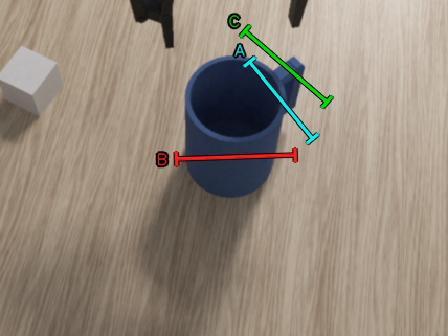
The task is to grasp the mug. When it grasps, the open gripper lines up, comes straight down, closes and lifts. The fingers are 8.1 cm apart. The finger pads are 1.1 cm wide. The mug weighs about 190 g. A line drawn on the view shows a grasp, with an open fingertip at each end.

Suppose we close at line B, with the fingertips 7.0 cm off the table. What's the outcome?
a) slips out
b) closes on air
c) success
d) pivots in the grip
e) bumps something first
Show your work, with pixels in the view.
Open fingertips: [176, 159] and [295, 154]
Way in: clear.
The fingers overlap it by 2.2 cm from their tips.
They meet a corner or a slope.
That's too steep for friction to hold.
Answer: a
